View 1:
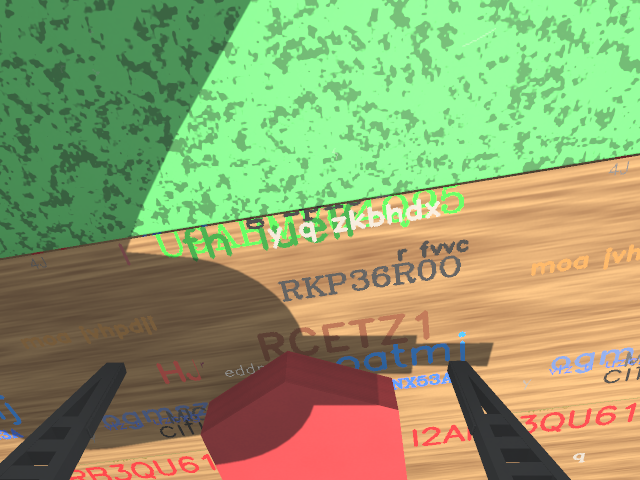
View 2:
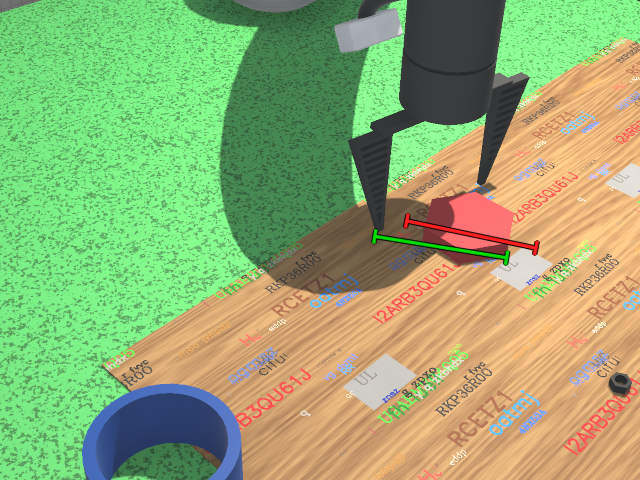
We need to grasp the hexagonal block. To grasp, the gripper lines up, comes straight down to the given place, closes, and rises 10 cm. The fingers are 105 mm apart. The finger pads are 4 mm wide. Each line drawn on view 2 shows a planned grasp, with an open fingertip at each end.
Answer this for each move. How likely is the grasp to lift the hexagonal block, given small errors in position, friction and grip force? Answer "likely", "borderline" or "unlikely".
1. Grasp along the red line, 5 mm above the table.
likely
